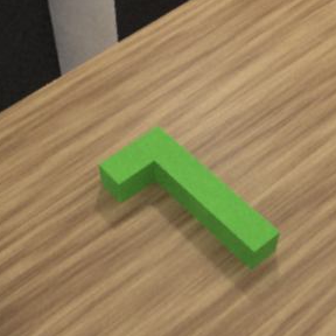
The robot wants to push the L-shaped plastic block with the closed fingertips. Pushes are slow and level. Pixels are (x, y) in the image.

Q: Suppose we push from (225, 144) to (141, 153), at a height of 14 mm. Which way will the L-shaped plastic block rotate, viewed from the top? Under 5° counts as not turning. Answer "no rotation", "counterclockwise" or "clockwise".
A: counterclockwise
